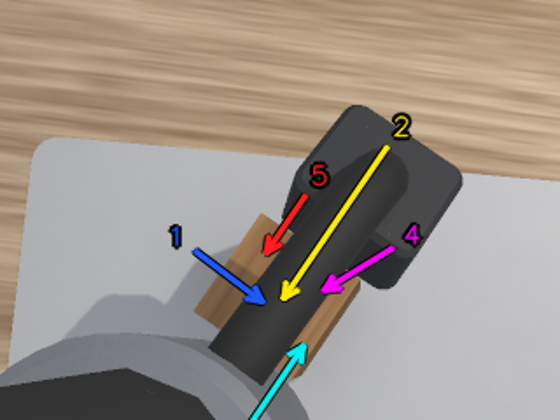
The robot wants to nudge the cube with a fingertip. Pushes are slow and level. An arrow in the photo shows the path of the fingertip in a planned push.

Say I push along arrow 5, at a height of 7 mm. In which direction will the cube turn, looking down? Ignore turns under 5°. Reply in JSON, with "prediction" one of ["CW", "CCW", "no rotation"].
{"prediction": "CCW"}
